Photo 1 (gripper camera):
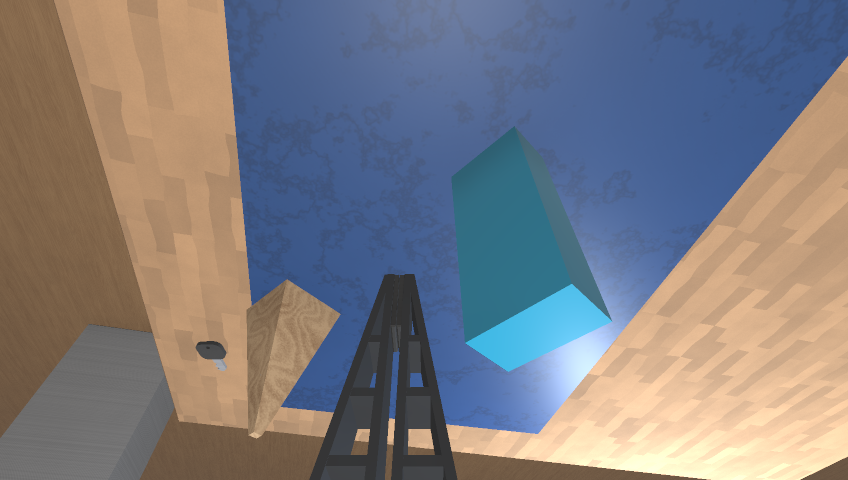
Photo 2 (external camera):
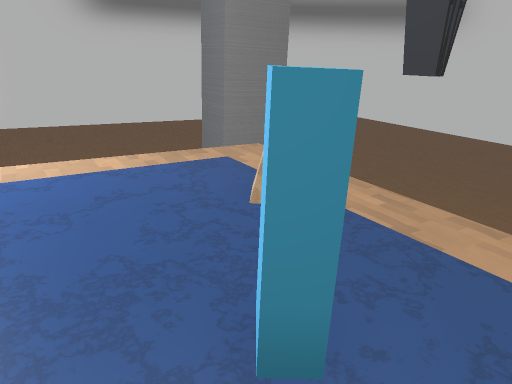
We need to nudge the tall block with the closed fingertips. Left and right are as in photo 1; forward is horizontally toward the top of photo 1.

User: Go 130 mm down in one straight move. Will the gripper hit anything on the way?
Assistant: Yes.
